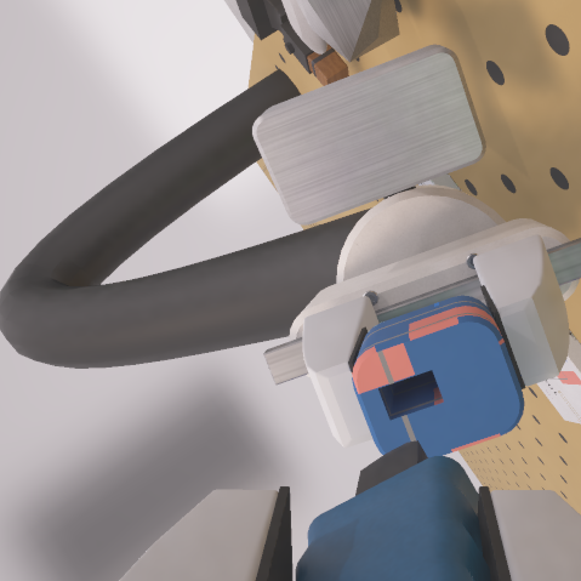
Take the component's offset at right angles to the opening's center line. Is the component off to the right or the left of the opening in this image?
The left
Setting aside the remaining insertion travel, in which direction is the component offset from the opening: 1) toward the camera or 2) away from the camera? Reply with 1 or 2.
2
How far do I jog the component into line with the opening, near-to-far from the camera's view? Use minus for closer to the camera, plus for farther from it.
-1.5 mm
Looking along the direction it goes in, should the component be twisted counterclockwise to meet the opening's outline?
No.
